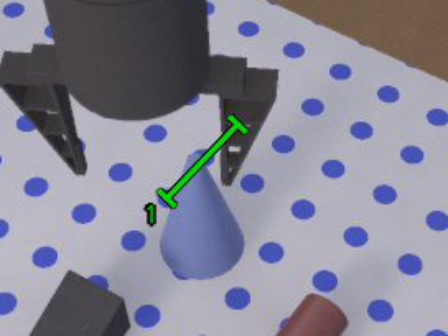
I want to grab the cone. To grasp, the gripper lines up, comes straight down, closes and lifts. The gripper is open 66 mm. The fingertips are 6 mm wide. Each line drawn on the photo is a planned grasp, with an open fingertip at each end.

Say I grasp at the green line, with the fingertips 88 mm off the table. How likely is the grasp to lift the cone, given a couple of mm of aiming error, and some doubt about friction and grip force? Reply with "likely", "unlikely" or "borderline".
unlikely
